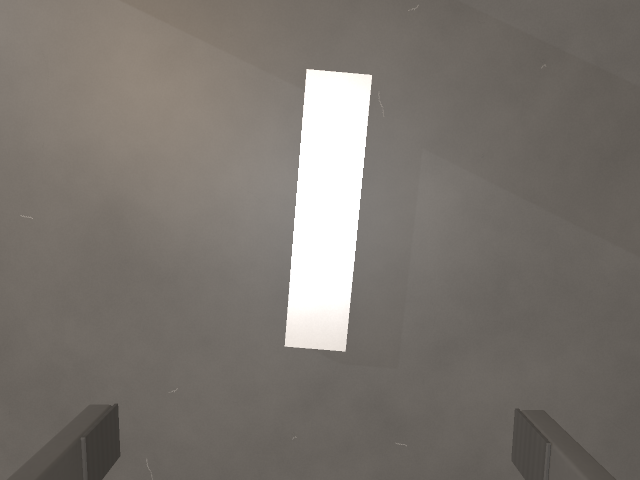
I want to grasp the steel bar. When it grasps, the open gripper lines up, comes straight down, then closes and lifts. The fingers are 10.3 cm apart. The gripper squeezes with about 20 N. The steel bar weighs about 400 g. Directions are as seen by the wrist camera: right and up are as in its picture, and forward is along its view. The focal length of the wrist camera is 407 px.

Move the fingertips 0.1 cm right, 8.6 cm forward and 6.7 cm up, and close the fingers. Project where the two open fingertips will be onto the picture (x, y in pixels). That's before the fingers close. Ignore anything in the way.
(210, 203) and (428, 206)

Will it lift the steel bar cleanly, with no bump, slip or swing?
Yes.

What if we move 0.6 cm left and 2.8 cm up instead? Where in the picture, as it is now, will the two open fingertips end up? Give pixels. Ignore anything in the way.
(95, 322) and (488, 327)

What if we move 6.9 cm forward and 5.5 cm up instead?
(198, 228) and (436, 231)

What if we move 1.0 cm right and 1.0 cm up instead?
(156, 391) and (548, 396)

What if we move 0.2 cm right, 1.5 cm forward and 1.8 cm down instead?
(152, 466) and (496, 470)

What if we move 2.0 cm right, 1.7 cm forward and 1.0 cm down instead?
(214, 436) and (553, 440)

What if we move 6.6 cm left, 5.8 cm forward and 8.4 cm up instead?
(26, 154) and (281, 158)
